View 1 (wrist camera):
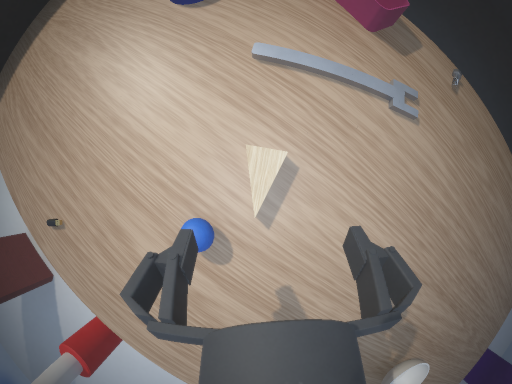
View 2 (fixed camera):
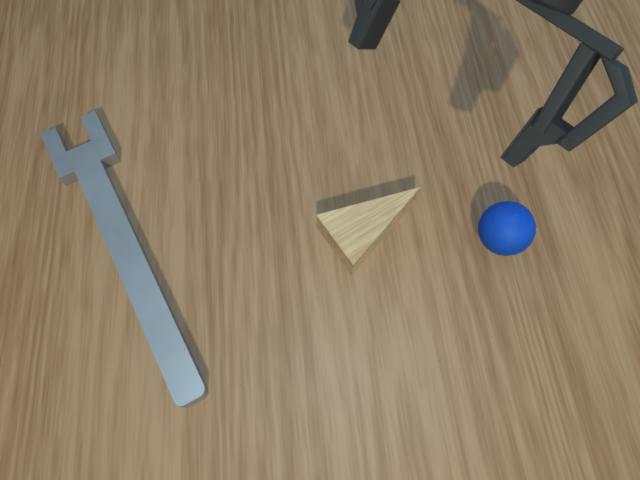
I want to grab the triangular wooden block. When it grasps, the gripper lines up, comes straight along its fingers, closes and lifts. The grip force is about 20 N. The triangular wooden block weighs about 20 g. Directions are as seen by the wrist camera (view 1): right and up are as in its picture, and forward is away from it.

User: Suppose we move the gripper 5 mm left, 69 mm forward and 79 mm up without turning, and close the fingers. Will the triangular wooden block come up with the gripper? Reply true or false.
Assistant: false
